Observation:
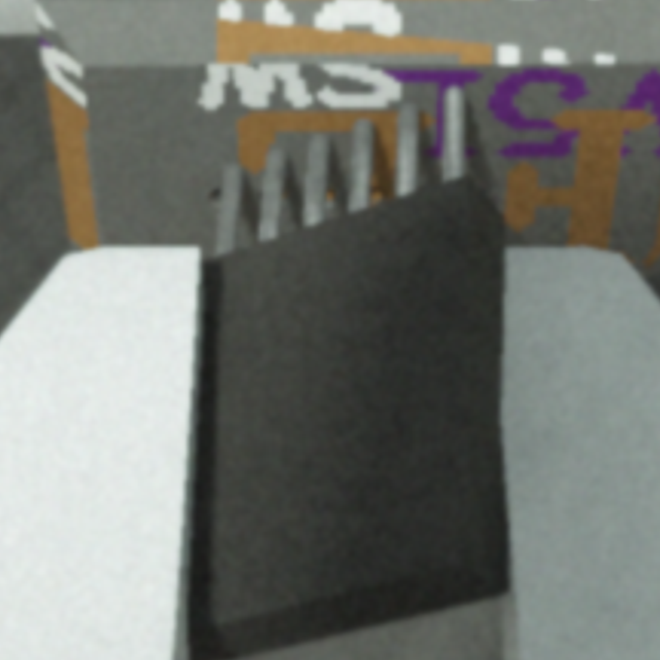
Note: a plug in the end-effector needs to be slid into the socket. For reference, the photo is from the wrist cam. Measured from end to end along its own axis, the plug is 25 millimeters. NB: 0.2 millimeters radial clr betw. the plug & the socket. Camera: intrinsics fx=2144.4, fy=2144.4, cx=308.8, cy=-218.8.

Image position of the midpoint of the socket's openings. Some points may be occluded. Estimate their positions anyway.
(348, 197)
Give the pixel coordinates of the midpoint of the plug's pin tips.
(341, 132)
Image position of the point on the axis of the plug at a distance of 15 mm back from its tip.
(325, 401)
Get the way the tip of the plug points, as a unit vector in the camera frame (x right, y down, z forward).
[0.06, -0.67, 0.74]
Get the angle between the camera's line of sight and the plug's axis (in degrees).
51.4
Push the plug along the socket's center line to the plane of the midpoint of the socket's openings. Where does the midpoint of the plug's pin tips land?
(341, 125)
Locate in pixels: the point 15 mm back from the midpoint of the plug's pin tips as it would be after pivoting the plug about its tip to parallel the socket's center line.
(343, 402)
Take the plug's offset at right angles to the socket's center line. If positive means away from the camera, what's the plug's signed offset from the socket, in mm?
-5.8 mm
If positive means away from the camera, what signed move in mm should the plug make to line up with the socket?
+5.8 mm
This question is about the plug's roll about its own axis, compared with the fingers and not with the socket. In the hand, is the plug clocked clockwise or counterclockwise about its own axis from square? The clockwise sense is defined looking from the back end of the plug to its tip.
counterclockwise
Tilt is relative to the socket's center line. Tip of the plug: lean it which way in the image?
Left
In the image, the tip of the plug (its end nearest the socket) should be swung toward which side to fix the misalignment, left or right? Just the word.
left
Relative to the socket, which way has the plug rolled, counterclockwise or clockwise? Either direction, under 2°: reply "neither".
counterclockwise
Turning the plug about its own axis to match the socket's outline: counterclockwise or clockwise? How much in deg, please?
31.1° clockwise
